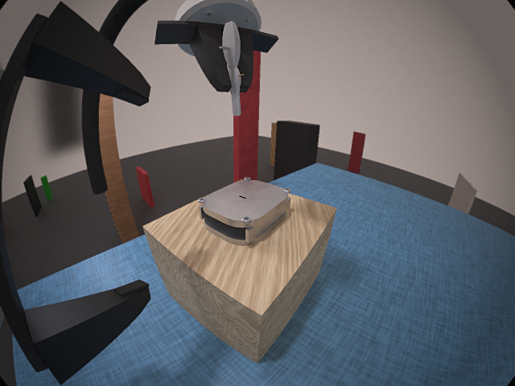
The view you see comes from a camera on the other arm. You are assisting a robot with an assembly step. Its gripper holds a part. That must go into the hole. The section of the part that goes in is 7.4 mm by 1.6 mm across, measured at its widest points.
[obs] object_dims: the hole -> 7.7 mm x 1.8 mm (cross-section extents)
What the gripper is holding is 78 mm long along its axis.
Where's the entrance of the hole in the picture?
[242, 197]
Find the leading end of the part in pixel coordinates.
[236, 115]
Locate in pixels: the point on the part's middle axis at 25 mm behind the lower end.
[234, 84]
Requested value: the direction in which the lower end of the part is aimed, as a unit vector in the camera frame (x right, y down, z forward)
[0.06, 0.90, 0.43]
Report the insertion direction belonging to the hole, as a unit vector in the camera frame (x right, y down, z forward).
[-0.03, 0.90, 0.43]
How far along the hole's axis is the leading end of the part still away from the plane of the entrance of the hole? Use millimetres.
68.1 mm
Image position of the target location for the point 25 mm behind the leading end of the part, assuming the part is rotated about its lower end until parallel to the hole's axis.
[237, 84]
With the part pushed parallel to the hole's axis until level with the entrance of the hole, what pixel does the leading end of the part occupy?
[237, 195]
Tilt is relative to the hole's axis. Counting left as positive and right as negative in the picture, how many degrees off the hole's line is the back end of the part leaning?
5°
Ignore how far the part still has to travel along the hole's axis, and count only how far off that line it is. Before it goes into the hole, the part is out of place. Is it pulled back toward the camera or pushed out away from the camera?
Pushed out
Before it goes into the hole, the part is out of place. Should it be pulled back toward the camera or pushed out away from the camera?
Pulled back
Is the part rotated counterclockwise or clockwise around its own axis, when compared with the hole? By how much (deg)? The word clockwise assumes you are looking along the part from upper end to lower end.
Hard to tell from this view: somewhere between 6° clockwise and 43° counterclockwise. I'd look again from closer, or from another side.
